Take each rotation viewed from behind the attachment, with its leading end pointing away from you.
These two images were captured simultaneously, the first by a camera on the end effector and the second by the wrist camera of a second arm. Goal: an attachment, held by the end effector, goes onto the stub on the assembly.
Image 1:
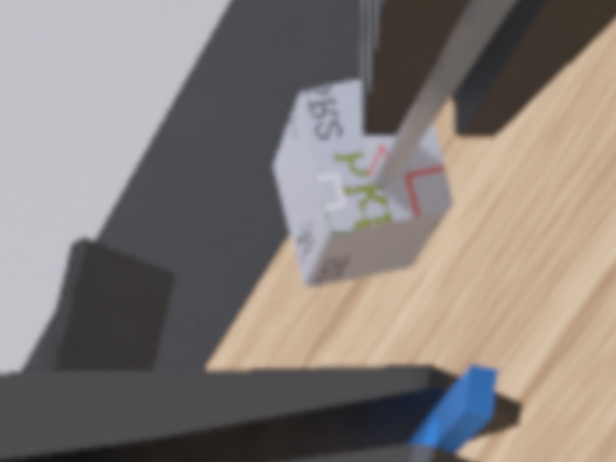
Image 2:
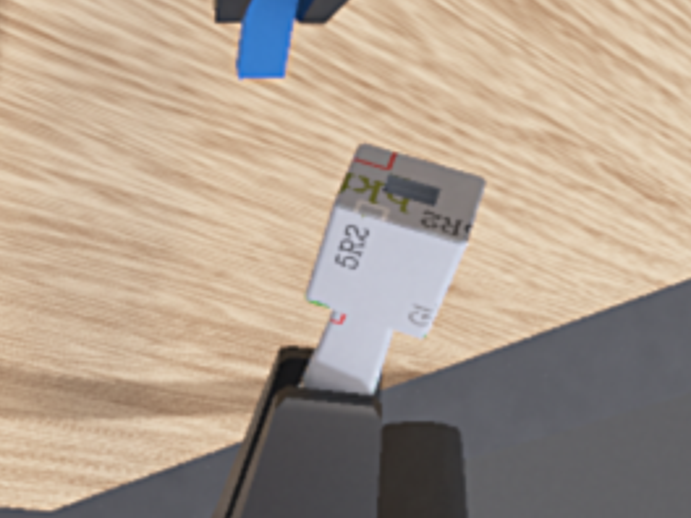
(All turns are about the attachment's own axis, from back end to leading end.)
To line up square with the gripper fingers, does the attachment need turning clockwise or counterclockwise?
clockwise
